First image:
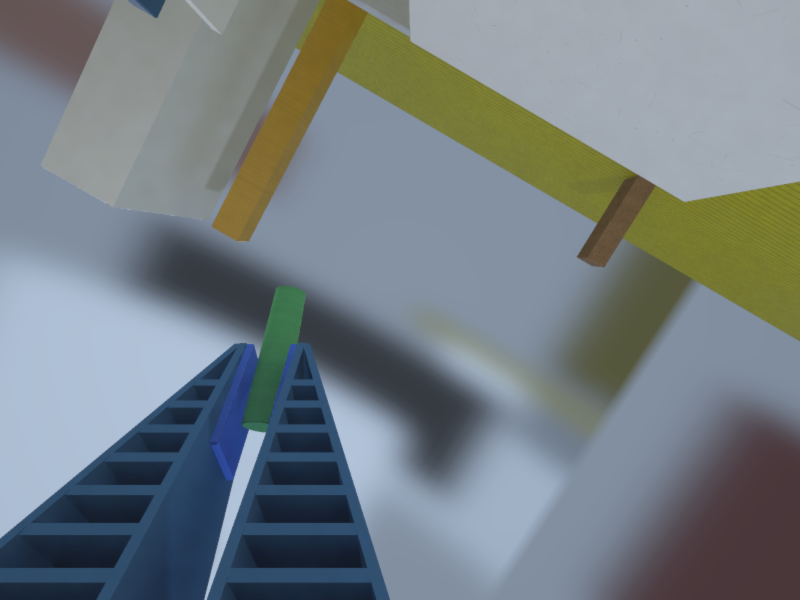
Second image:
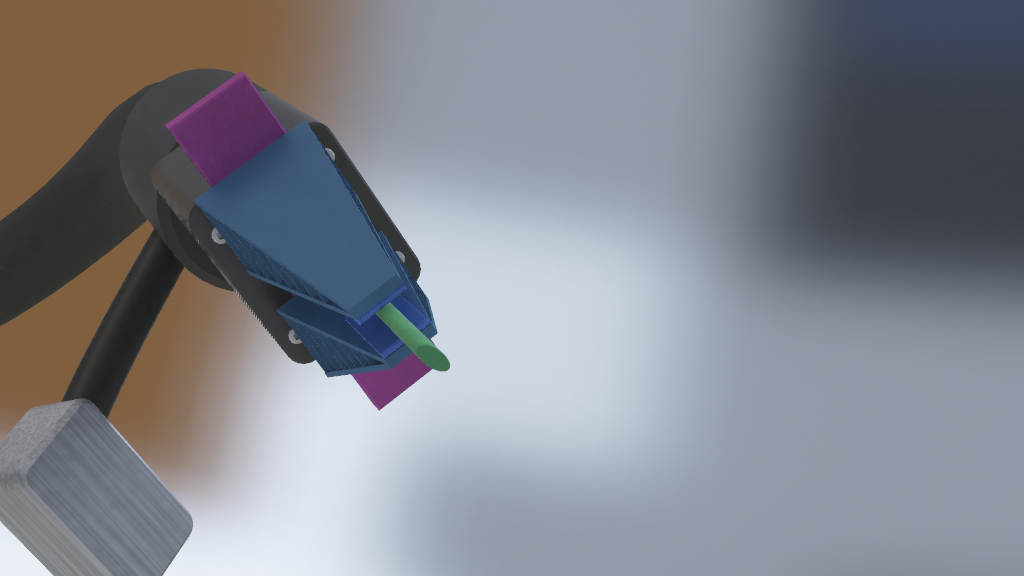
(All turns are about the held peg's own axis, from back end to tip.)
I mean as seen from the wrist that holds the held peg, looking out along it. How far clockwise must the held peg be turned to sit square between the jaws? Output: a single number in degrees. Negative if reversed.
-18
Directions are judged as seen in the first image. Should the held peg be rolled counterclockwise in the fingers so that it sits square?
yes
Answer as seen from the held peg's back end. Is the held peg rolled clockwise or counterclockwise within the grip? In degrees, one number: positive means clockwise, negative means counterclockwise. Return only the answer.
18
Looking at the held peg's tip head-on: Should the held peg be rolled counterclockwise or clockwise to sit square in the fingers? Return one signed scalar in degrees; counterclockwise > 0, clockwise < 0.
-18
